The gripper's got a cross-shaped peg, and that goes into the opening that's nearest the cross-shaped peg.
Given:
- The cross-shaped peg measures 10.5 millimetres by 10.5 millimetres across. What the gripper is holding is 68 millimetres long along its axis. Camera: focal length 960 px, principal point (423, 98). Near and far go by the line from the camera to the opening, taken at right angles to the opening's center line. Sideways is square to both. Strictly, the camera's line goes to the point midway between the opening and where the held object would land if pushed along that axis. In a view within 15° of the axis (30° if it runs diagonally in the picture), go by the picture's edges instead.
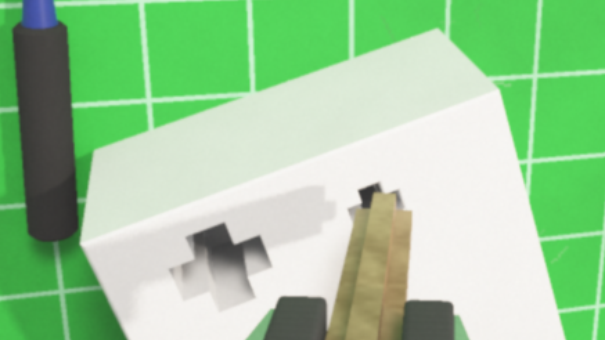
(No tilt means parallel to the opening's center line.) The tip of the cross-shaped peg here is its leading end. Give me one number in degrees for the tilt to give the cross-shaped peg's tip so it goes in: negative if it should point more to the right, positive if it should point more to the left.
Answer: +12°
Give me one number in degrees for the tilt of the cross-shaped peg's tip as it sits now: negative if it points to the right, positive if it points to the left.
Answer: -12°
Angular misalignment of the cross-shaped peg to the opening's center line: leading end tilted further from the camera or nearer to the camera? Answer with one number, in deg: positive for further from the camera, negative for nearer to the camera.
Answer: 12
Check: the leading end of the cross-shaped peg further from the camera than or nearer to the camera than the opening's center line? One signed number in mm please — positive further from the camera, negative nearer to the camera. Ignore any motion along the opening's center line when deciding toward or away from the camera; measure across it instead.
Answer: -6.3
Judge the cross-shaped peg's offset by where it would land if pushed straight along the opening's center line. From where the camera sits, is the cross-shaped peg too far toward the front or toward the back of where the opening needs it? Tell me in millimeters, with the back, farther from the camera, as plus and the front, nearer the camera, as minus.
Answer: -6.3 mm
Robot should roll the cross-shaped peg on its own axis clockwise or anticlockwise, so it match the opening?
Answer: anticlockwise
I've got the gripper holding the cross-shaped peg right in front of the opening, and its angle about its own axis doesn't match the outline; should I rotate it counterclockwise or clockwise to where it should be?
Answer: Rotate it 18° counterclockwise.
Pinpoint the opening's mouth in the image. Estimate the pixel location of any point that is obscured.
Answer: (376, 209)
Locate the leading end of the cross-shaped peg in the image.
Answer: (384, 218)
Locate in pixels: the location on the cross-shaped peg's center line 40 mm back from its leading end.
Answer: (369, 317)
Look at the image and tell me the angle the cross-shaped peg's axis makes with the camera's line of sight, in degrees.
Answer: 22°
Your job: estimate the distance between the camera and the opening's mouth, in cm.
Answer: 20.0 cm
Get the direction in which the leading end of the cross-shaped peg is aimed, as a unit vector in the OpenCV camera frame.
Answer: [0.02, -0.24, 0.97]
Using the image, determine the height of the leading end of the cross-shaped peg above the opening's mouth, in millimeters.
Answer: 16.0 mm
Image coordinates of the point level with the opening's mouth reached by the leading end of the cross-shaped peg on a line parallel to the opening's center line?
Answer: (367, 183)
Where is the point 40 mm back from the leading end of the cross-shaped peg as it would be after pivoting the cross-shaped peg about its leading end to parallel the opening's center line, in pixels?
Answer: (442, 337)
